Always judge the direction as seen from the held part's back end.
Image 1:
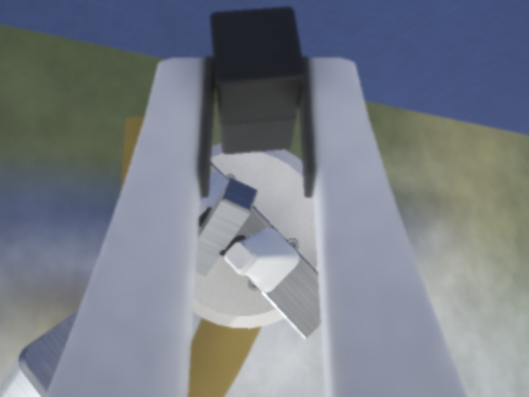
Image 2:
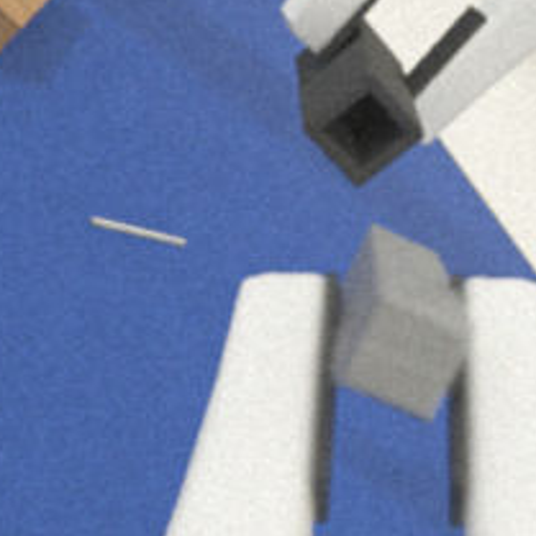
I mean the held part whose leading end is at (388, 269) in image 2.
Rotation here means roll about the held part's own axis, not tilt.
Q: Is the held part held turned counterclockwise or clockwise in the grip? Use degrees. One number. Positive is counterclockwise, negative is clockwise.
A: -24
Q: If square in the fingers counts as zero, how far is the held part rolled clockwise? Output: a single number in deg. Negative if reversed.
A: 24
